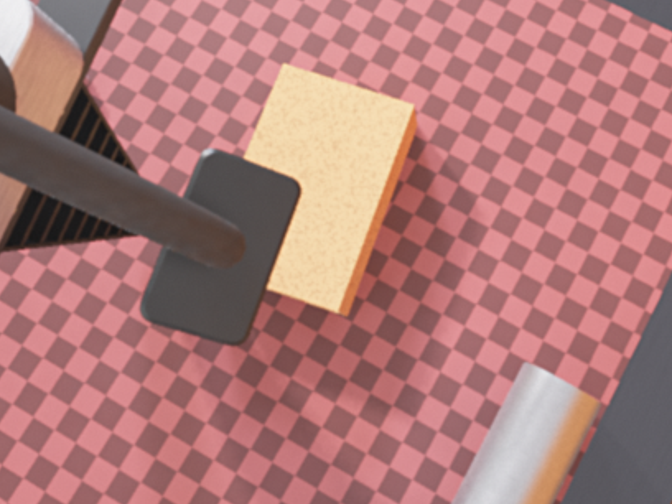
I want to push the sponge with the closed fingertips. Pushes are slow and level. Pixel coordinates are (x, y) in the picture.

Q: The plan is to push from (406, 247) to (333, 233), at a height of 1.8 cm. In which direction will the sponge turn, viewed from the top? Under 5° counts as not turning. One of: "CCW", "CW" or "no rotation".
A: CW
